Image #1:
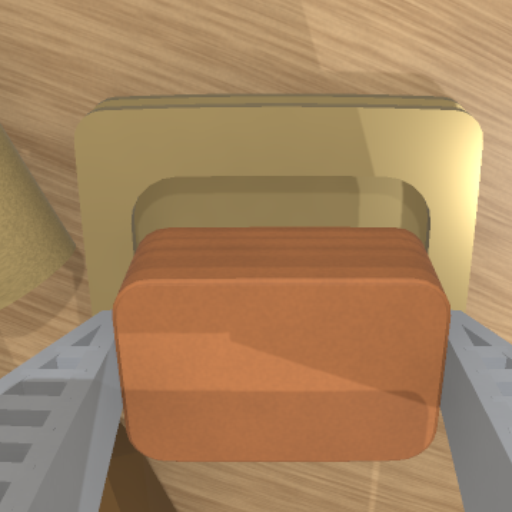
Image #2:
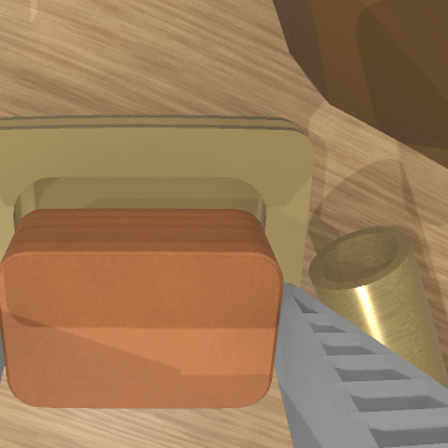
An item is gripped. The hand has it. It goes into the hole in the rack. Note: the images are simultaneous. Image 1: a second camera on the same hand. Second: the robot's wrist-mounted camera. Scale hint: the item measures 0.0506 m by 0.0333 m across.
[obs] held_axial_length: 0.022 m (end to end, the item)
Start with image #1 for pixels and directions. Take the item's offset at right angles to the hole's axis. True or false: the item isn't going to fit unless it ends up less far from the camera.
True
